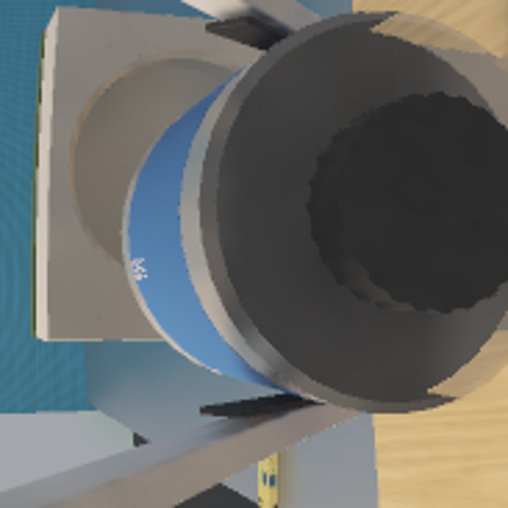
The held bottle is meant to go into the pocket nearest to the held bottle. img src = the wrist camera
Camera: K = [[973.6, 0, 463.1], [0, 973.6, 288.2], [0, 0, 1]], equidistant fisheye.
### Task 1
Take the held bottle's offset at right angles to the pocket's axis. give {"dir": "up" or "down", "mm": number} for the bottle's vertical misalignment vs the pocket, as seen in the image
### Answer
{"dir": "down", "mm": 21.2}
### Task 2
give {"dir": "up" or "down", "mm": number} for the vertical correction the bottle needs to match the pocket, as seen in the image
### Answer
{"dir": "up", "mm": 21.2}
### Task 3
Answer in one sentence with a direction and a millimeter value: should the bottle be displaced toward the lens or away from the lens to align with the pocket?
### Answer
It should be displaced 9.2 mm away from the lens.
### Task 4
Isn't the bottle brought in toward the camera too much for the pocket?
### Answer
Yes
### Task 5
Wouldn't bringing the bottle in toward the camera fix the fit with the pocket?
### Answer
No
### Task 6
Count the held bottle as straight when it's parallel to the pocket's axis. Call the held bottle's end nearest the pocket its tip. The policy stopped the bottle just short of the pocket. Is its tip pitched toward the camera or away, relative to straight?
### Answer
Its tip is pitched away from the camera.
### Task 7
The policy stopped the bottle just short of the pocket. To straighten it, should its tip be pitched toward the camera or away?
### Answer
Its tip should be pitched toward the camera.
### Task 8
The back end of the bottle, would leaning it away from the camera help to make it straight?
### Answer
Yes
